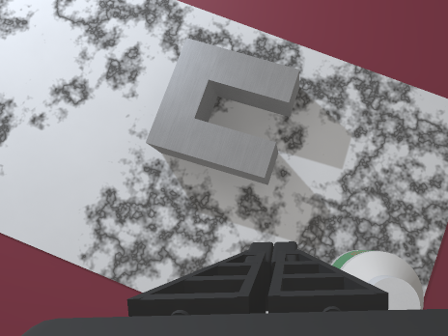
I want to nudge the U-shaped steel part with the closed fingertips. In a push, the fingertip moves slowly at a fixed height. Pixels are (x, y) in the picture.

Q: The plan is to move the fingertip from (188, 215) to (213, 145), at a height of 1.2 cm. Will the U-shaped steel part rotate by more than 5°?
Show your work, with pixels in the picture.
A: In the picture, it goes mostly up.
The center of mass is at (222, 111).
The push's line passes through the center of mass.
Pushing up, through the center of mass, slides it with almost no turn.
Answer: No.
